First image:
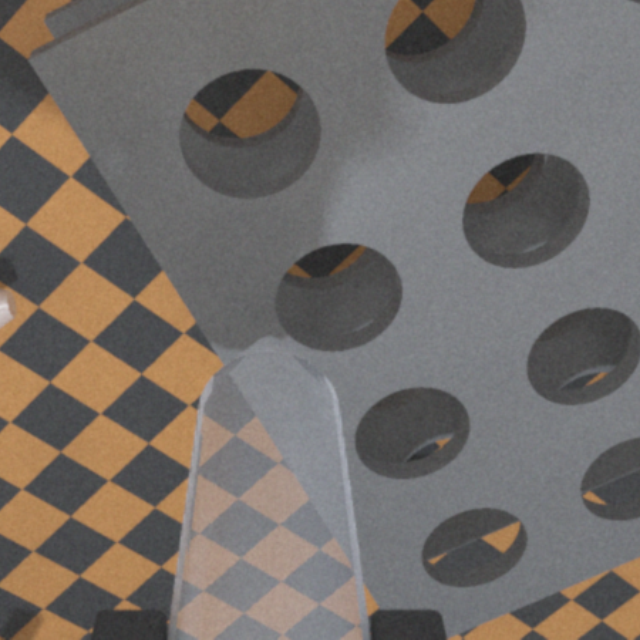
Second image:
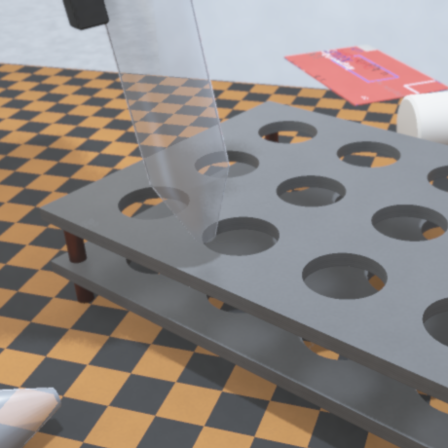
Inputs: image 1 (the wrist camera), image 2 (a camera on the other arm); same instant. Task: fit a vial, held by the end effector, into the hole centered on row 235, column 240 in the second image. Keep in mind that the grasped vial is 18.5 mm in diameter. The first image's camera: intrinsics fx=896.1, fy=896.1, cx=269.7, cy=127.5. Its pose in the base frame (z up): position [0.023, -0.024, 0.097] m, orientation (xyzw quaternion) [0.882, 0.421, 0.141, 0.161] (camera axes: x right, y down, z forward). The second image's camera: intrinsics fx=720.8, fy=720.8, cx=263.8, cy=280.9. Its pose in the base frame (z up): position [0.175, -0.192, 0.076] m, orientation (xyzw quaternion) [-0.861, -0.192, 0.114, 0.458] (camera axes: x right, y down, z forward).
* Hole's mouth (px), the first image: (339, 299)
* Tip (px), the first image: (269, 350)
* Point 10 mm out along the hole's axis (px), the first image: (352, 339)
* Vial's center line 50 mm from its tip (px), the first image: (268, 619)
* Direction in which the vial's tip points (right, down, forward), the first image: [0.00, -0.27, 0.96]
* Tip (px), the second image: (205, 238)
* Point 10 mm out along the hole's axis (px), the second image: (239, 199)
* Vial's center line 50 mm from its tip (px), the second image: (151, 21)
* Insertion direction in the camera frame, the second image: [0.02, 0.83, 0.55]
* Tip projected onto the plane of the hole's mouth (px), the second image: (207, 255)
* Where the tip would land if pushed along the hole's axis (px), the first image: (265, 331)
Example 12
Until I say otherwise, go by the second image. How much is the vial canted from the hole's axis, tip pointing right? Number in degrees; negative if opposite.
9
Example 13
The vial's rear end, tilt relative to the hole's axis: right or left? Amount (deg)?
Left, 9°
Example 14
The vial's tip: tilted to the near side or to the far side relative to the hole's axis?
Near side
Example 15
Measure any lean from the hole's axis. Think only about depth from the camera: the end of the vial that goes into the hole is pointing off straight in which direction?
Toward the camera
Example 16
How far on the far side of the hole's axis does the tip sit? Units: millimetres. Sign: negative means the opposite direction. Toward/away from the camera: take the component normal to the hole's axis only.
-8.9
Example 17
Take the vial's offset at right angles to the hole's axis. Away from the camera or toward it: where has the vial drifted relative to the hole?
Toward it
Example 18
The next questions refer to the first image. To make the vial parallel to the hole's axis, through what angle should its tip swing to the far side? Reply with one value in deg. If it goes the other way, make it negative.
-10
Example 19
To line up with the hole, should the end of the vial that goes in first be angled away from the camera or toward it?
toward
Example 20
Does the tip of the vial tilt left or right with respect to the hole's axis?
Right
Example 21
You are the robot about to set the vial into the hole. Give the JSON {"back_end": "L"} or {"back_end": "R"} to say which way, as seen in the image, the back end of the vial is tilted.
{"back_end": "L"}
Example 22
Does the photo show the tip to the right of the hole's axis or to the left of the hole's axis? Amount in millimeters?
Left, 12.1 mm
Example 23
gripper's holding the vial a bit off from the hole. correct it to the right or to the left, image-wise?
to the right
